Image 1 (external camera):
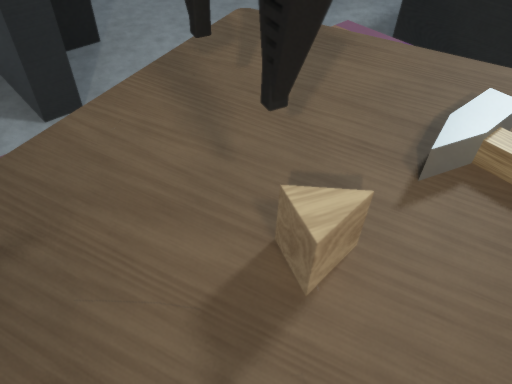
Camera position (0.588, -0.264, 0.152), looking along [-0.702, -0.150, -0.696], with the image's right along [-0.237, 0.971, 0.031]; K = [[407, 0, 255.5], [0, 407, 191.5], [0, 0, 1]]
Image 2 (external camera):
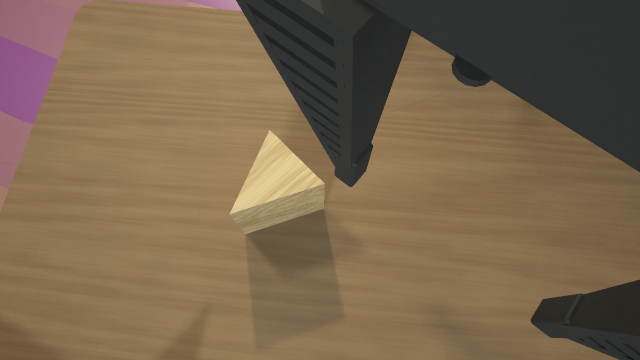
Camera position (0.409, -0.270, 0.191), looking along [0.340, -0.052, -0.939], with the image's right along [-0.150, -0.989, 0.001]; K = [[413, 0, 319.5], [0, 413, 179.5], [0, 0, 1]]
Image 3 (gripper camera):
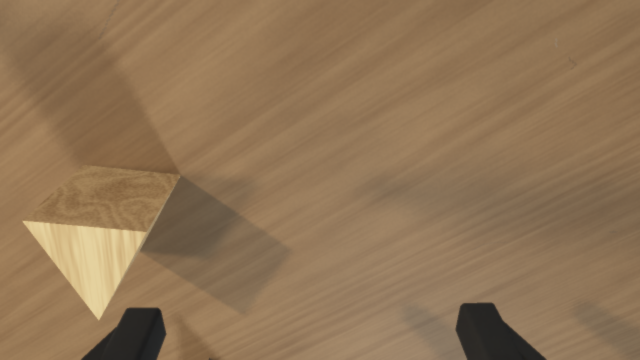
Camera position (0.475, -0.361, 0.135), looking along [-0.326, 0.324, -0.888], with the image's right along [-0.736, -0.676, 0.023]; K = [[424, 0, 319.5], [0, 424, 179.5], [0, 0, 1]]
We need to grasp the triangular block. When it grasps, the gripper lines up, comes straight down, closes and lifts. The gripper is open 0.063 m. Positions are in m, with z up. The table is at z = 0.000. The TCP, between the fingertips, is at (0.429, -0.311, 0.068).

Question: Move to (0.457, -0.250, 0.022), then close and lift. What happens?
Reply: It's held firmly, and lifts cleanly.

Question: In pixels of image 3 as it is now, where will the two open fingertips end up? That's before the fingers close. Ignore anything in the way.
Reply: (33, 276) and (222, 274)

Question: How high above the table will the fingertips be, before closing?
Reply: 0.022 m
